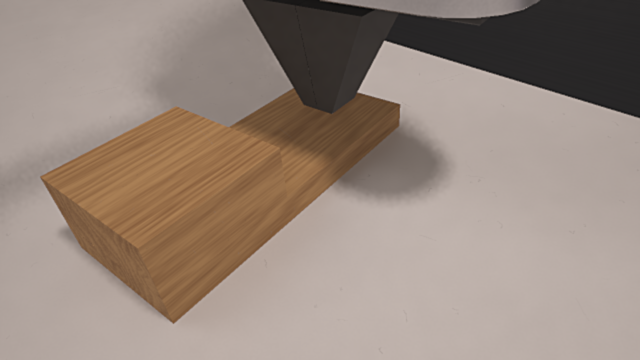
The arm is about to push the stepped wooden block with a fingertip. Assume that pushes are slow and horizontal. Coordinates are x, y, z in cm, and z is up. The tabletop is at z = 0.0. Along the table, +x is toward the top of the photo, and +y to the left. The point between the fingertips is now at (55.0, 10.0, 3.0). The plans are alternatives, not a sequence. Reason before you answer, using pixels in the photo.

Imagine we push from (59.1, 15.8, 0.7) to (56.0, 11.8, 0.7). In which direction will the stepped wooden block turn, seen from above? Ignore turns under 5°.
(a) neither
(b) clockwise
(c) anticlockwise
Center of mass: (226, 174)
Path: (225, 111) to (295, 137)
Looking along the push, its line passes 4.4 cm left of the center of mass.
Pushing on the left turns it clockwise.
Answer: b

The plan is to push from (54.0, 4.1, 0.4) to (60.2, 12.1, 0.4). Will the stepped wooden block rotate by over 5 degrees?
Center of mass: (226, 174)
Path: (465, 158) to (294, 103)
Looking along the push, its line passes 7.6 cm right of the center of mass.
Pushing on the right turns it counterclockwise.
Answer: Yes.

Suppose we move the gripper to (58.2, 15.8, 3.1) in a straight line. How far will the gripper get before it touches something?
Path of the gripper's tip: (329, 102) to (212, 77)
Height above the table: 3.0 cm to 3.1 cm
Nothing is in the way.
Answer: All the way

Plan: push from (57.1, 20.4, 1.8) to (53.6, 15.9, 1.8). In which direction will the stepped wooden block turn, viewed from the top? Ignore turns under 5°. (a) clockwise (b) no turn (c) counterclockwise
Center of mass: (226, 174)
Path: (123, 118) to (195, 152)
The line of the push goes through the center of mass.
That leaves almost no lever to turn it.
Answer: b

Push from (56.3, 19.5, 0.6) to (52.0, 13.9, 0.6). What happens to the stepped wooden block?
Center of mass: (226, 174)
Path: (144, 145) to (241, 195)
The line of the push goes through the center of mass.
That leaves almost no lever to turn it.
Answer: It slides along with almost no turn.
